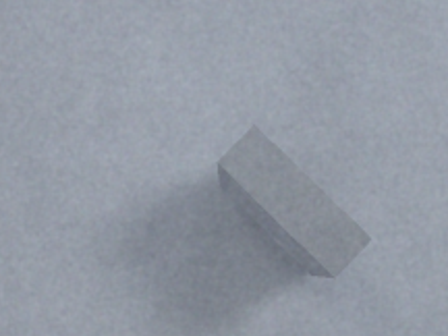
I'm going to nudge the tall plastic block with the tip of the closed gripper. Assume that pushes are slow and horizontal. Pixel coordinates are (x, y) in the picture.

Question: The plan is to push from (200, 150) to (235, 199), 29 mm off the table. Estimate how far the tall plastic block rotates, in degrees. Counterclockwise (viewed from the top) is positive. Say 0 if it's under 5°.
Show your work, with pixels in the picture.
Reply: In the picture, it goes mostly down.
The center of mass is at (285, 208).
The push's line passes left of the center of mass.
Pushing down, left of the center of mass, turns it counterclockwise.
Answer: 17
